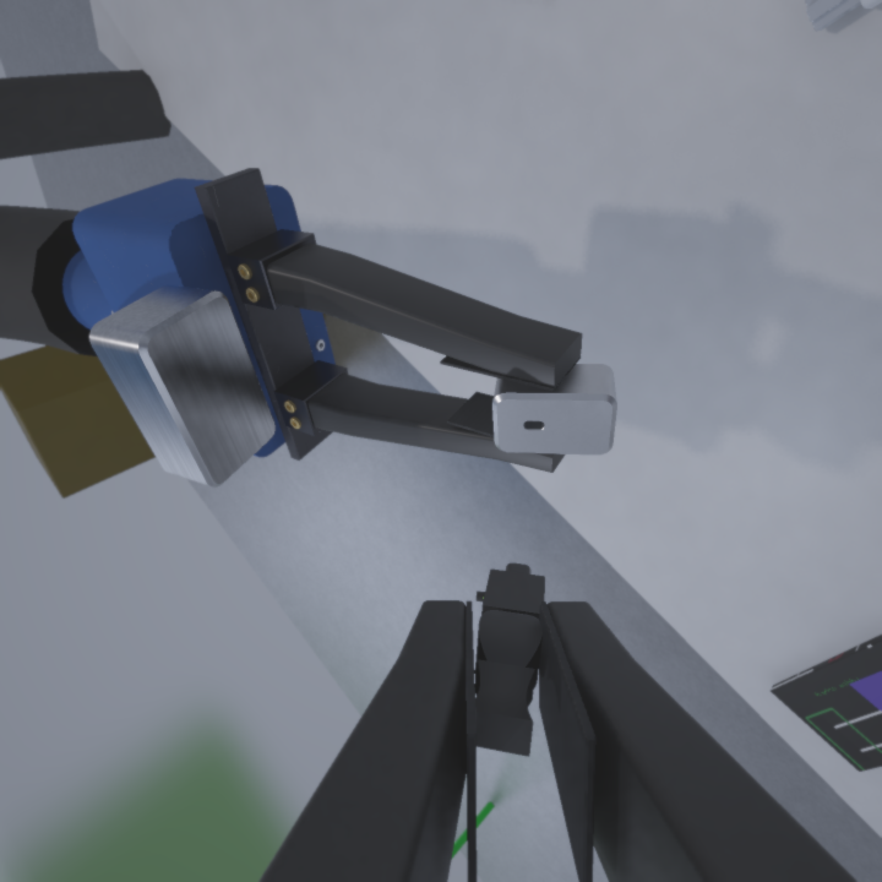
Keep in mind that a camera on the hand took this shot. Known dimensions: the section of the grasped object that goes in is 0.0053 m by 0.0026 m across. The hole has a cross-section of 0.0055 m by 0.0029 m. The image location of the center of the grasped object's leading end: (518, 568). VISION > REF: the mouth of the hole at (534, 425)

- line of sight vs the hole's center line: 38°
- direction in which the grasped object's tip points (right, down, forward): [0.19, -0.25, 0.95]
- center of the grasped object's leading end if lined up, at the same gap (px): (524, 559)
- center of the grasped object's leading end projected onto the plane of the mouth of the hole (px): (529, 434)
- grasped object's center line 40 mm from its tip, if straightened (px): (502, 770)

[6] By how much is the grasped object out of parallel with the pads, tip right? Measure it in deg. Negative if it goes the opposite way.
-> +9

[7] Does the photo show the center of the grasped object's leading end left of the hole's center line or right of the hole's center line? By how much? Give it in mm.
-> left, 1.2 mm

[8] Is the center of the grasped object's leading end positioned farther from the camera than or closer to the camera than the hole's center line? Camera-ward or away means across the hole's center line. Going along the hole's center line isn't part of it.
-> farther

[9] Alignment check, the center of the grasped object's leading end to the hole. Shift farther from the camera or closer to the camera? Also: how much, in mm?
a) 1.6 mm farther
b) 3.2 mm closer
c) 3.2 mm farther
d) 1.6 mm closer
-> b

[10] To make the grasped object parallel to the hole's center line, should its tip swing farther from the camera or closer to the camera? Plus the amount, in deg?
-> closer, 25°

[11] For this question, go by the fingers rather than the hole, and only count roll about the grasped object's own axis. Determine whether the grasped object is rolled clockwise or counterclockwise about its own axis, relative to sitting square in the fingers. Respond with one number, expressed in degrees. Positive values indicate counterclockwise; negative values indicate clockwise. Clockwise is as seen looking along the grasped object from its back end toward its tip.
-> -4
